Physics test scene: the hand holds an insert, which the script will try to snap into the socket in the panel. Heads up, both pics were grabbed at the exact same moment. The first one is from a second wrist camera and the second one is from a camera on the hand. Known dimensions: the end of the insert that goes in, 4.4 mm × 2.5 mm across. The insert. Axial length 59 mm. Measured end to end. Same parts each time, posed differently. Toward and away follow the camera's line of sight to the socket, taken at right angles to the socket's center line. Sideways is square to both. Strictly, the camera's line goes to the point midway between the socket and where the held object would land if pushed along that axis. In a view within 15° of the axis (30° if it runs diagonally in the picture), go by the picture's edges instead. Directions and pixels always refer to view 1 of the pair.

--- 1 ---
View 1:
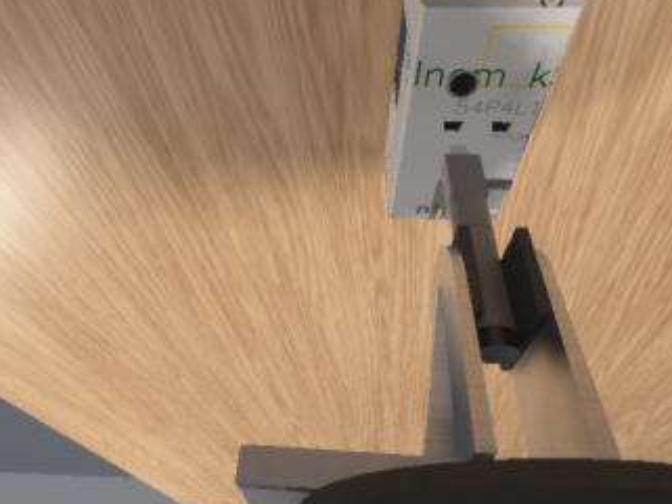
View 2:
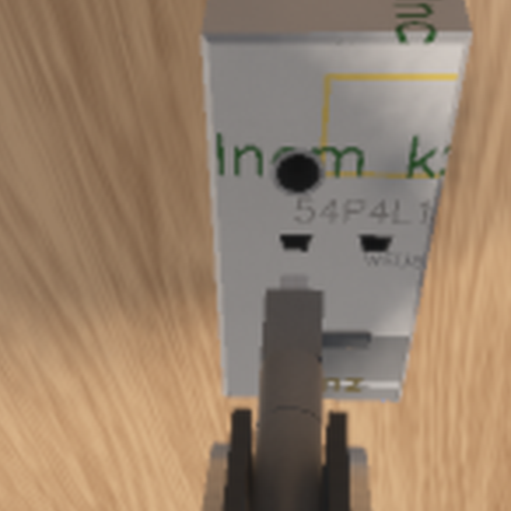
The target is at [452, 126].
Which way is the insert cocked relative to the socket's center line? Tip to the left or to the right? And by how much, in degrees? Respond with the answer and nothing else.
0°
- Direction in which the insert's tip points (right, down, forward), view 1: [0.07, -0.78, 0.62]

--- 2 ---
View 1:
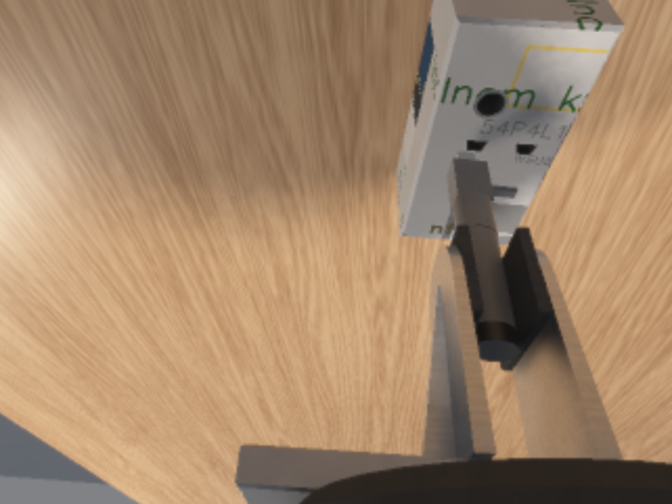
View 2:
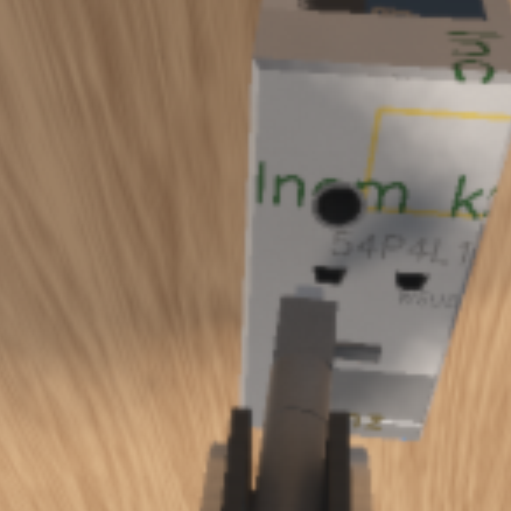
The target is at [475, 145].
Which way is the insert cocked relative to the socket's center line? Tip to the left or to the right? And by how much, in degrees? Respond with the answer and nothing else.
Right, 1°
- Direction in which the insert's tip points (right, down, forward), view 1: [0.13, -0.74, 0.66]

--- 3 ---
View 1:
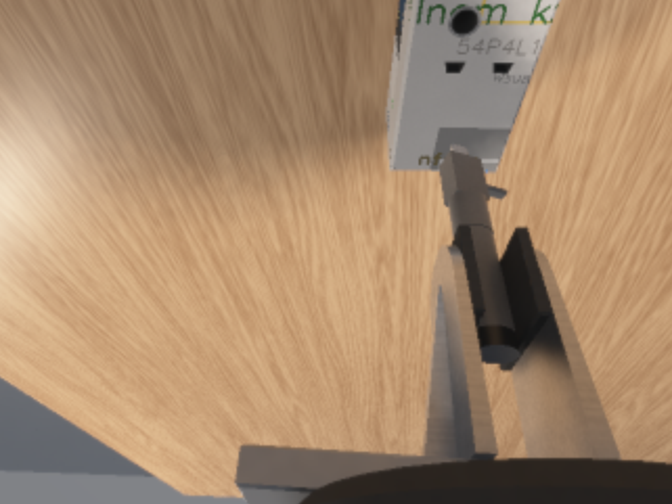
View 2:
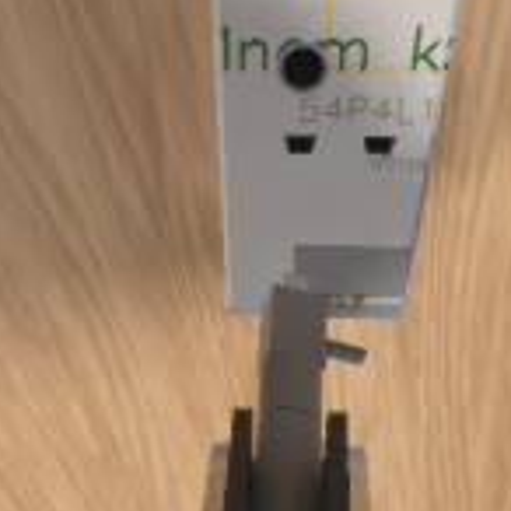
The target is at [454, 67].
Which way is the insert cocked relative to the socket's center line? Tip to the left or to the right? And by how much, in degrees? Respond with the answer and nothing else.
0°
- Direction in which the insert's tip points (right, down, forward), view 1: [0.07, -0.78, 0.62]

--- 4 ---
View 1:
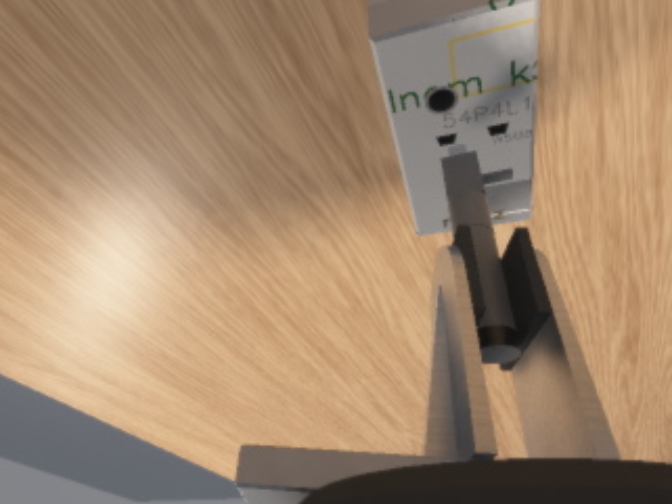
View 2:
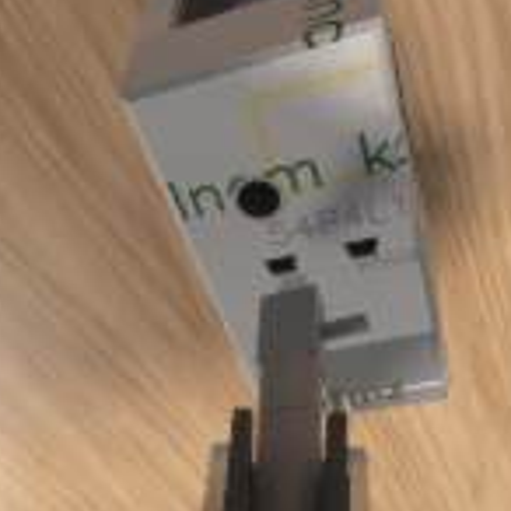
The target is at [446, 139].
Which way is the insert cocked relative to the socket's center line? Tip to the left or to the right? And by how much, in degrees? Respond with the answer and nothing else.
0°
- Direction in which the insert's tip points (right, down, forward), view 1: [0.07, -0.78, 0.62]

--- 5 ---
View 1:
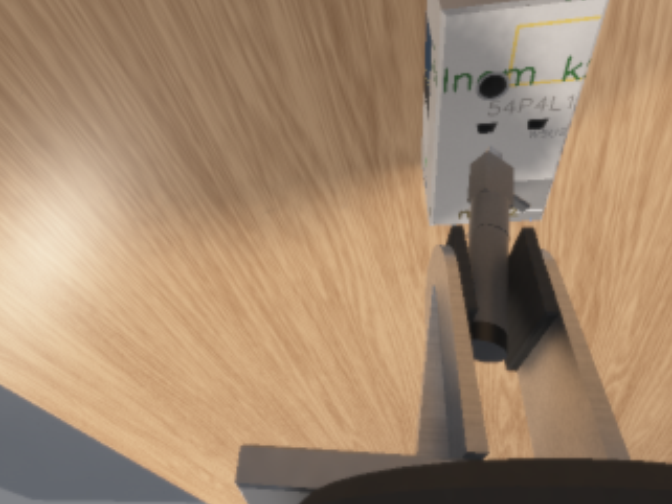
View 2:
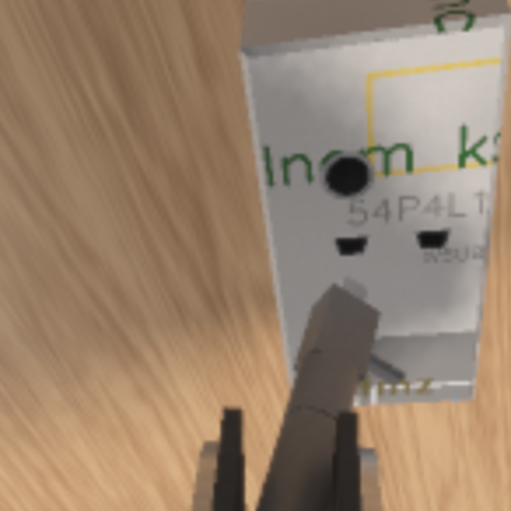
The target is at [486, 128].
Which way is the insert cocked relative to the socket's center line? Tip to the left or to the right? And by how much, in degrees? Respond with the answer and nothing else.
Right, 10°
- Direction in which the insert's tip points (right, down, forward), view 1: [0.27, -0.75, 0.60]
